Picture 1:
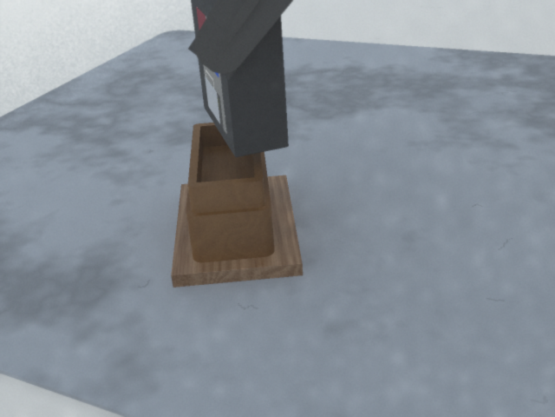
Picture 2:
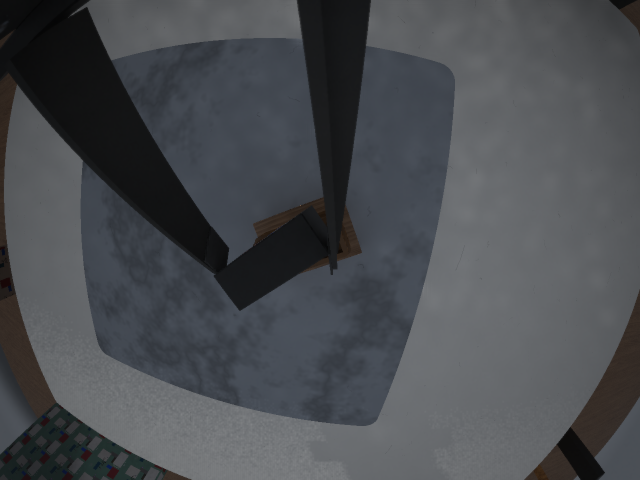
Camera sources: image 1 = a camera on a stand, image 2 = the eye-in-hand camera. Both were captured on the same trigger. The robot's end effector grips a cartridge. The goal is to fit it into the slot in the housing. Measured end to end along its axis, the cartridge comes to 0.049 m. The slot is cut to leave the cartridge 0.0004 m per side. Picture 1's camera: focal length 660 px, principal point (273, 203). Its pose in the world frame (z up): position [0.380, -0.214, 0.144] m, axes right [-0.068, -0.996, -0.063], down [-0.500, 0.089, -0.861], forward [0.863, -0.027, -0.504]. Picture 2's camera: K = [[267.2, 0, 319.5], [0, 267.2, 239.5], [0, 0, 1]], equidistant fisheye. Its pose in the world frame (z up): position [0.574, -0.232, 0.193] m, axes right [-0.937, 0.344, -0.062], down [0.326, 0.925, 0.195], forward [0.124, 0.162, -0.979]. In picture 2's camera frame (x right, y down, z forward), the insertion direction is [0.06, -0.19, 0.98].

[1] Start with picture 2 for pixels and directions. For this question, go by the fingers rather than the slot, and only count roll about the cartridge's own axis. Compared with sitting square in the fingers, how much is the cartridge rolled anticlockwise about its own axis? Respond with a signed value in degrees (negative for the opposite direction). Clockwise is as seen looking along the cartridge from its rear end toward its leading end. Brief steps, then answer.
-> Across its leading end, its midline runs from (278, 229) to (296, 255)
Square in the fingers, that would run from (286, 226) to (289, 257)
So it's rolled about 30° anticlockwise
So: 30
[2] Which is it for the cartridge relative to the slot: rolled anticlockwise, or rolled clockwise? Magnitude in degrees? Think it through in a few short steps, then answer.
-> Across its leading end, its midline runs from (278, 229) to (296, 255)
Matched to the slot, that would run from (281, 227) to (293, 256)
So it's rolled about 14° anticlockwise
So: anticlockwise, 14°
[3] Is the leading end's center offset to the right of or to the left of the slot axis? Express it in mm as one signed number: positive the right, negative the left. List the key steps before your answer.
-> Leading end at (287, 242), slot at (299, 249)
Gap along the axis ≈ 7.2 mm
Pushed straight in, it lands at (289, 240)
Its miss has a component of 9.8 px to the left
Scale that way ≈ 1.62 px/mm
Offset = 9.8 / 1.62 = 6.0 mm
So: -6.0
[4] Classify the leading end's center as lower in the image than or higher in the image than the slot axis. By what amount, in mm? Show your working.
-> Leading end at (287, 242), slot at (299, 249)
Gap along the axis ≈ 7.2 mm
Pushed straight in, it lands at (289, 240)
Its miss has a component of 9.6 px toward the top of the picture
Scale that way ≈ 1.6 px/mm
Offset = 9.6 / 1.6 = 6.0 mm
So: higher, 6.0 mm
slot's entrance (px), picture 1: (225, 149)
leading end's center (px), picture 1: (243, 126)
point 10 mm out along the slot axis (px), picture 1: (222, 125)
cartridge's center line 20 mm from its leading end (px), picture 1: (238, 76)
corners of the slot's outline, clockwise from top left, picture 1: (200, 126), (249, 122), (254, 177), (196, 182)
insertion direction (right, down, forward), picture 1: [0.06, 0.86, 0.50]
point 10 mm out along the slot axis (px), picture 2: (297, 253)
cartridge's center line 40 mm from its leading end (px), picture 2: (272, 260)
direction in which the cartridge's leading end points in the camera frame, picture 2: [0.05, -0.19, 0.98]
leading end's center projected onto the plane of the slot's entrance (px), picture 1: (245, 144)
